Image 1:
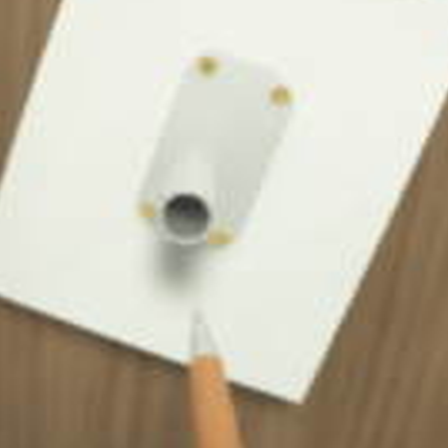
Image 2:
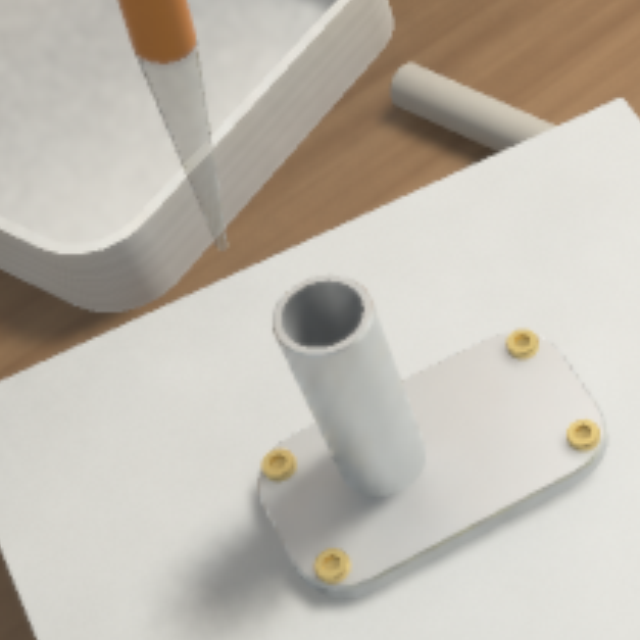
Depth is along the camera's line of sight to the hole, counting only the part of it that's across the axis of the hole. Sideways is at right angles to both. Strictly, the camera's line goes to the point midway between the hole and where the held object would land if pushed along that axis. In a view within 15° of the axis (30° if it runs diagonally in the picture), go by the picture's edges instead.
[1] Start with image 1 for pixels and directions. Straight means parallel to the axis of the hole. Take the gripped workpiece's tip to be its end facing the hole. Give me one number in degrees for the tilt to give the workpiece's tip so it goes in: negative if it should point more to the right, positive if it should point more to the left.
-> -4.8°

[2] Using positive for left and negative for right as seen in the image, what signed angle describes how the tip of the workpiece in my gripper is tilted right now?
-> 4.8°

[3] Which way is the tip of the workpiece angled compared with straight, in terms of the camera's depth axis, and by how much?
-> Away from the camera, 5.2°

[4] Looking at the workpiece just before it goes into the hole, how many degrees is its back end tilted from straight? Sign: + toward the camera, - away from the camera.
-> +5.2°

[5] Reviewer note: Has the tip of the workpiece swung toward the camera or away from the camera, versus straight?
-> The tip has swung 5.2° away from the camera.

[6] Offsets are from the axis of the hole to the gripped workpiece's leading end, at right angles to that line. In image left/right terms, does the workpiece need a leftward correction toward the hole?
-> Yes

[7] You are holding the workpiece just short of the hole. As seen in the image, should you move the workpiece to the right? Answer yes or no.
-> No

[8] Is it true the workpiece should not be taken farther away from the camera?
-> Yes

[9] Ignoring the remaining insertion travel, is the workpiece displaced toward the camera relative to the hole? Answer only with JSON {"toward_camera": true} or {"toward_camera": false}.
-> {"toward_camera": false}

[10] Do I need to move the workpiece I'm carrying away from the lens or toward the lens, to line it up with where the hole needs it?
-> I need to move it toward the lens.
